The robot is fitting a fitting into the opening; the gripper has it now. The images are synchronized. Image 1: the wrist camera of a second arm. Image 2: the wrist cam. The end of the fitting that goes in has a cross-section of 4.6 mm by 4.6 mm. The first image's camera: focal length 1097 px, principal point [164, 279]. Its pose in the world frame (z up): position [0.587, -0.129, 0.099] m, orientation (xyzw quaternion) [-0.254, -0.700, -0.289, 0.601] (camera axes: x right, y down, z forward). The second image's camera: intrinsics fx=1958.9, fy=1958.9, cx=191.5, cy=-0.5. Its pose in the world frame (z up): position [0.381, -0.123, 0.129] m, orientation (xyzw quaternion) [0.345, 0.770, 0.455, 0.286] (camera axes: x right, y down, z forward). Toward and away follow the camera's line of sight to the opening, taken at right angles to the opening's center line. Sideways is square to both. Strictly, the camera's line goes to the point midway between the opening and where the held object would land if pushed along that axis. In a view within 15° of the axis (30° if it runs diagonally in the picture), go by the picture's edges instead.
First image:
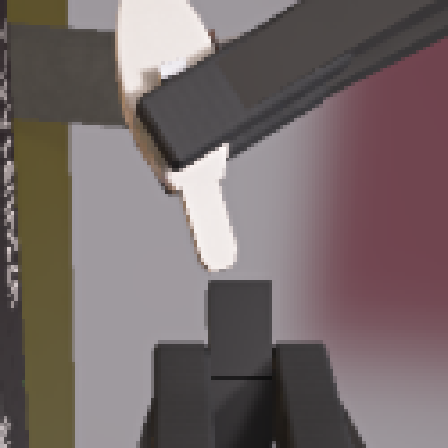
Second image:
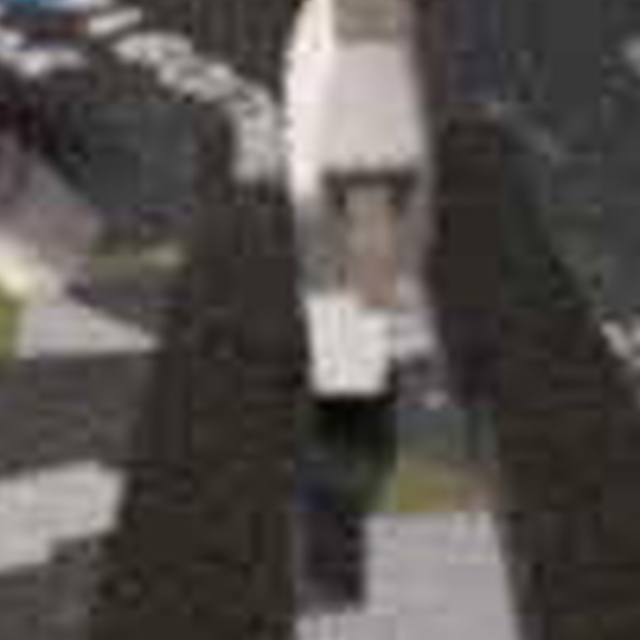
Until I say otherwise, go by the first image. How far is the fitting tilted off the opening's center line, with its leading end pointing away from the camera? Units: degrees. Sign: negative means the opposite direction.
7
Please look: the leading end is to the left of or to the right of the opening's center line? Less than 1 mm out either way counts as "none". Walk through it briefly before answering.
Leading end at [221, 269], opening at [238, 285]
Gap along the axis ≈ 2.0 mm
Pushed straight in, it lands at [221, 285]
Its miss has a component of 16.9 px to the left
Scale that way ≈ 8.01 px/mm
Offset = 16.9 / 8.01 = 2.1 mm
Answer: left
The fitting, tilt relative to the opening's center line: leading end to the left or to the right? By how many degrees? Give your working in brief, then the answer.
Leading end at [221, 269]
30 mm back along its center line: [158, 44]
If it were straight, that would be at [218, 44]
The difference has a component of 59.4 px to the left
At about 7.74 px/mm, that's 59.4 / 7.74 = 7.7 mm
Its rear end leans asin(7.7 / 30) = 15° that way, so its leading end points to the right
Answer: right, 15°
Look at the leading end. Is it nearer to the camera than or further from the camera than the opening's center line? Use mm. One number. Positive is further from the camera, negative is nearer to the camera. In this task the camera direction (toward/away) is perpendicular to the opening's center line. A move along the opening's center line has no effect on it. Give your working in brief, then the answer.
The first image: leading end at [221, 269], opening at [238, 285]
The second image: leading end at [346, 376], opening at [345, 413]
Let g be the gap along the axis, d the offset away from the first image's camera, and s the offset to the right in the first image
s ≈ -2.1 mm
In the first image it looks 2.0 mm out along the axis: 0.98 g - 0.19 d = 2.0
In the second image it looks -0.9 mm across the axis (right is positive): 0.95 d + 0.31 s = -0.9
Solving: g = 2.0 mm, d = -0.3 mm
Answer: -0.3
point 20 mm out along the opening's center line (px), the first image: [236, 132]
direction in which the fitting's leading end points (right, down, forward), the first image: [0.26, 0.96, -0.09]
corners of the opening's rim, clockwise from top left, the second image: [313, 380], [377, 383], [378, 446], [313, 442]
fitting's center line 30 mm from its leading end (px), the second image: [361, 91]
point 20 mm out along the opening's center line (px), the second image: [387, 307]
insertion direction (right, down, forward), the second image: [-0.07, 0.52, 0.85]
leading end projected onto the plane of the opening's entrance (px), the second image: [343, 385]
